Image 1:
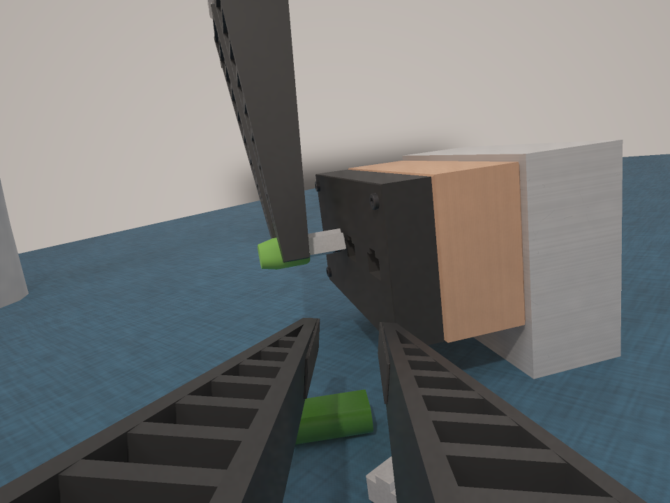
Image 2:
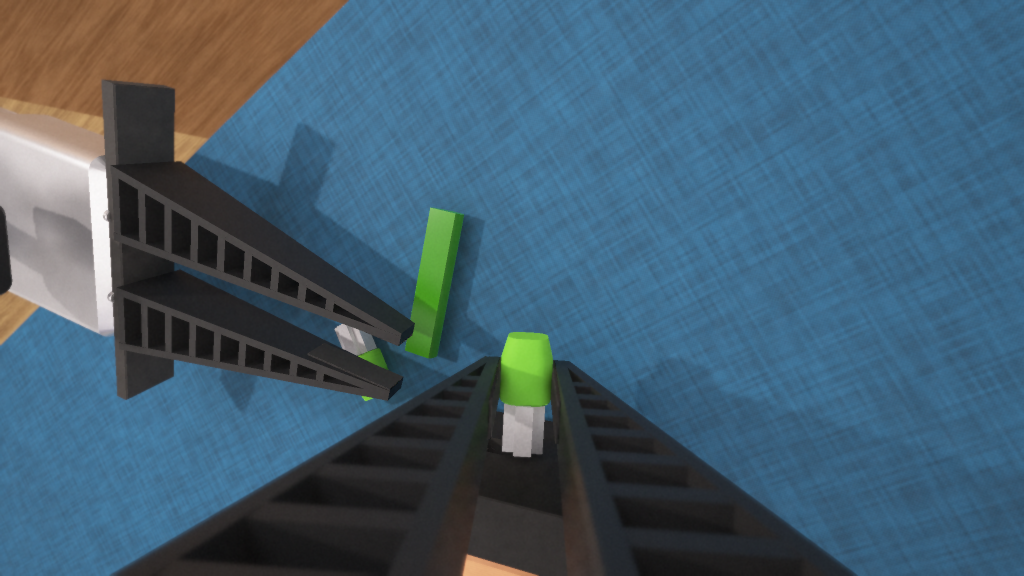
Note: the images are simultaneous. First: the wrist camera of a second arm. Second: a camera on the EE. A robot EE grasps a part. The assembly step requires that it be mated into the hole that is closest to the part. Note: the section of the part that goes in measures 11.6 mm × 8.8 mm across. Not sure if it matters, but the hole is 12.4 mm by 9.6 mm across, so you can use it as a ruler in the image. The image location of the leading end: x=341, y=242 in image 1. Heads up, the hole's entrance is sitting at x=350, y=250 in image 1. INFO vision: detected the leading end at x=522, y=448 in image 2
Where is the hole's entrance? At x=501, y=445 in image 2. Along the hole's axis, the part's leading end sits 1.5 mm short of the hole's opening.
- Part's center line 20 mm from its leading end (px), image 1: x=294, y=250
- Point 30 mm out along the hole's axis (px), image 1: x=276, y=264
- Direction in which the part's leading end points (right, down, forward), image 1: [0.96, -0.17, 0.21]
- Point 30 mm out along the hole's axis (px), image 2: x=506, y=348
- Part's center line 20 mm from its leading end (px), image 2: x=525, y=382
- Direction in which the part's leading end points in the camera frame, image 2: [-0.05, 0.99, 0.12]
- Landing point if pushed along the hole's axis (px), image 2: x=522, y=453
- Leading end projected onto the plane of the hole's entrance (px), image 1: x=345, y=241
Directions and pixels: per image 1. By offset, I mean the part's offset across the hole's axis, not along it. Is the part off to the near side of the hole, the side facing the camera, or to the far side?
far
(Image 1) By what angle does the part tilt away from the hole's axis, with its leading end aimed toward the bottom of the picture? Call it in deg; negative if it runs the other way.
0.0
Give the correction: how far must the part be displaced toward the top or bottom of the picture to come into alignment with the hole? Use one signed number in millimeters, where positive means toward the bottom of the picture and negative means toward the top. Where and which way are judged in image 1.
+3.9 mm
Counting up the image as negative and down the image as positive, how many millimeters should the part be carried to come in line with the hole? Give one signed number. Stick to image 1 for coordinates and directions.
+3.9 mm
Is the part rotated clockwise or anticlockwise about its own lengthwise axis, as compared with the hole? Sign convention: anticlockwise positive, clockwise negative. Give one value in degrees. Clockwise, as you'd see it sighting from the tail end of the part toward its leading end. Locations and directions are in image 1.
17.3
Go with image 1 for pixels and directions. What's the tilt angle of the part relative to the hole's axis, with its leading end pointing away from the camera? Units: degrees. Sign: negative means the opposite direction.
0.0
